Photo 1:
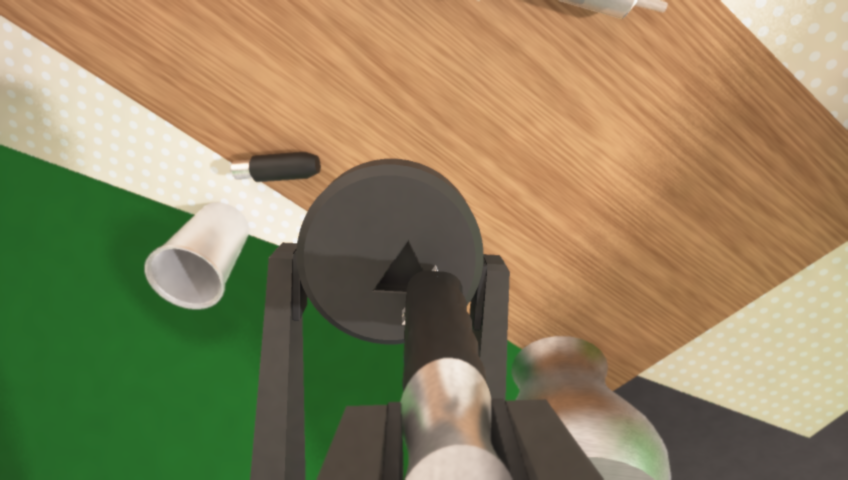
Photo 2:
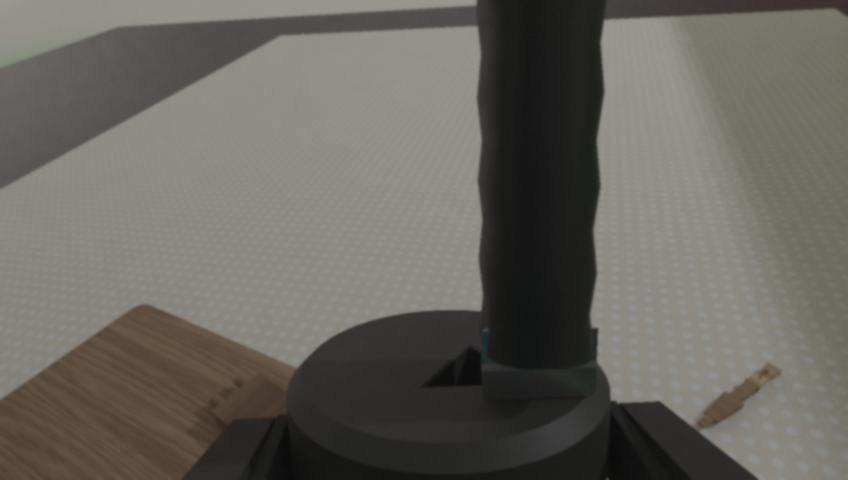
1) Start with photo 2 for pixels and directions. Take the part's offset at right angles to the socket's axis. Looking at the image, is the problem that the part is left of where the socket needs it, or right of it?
It's right of it.

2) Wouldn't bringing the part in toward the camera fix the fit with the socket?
No

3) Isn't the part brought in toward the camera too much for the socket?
Yes

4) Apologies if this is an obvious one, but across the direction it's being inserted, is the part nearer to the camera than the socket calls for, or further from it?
nearer
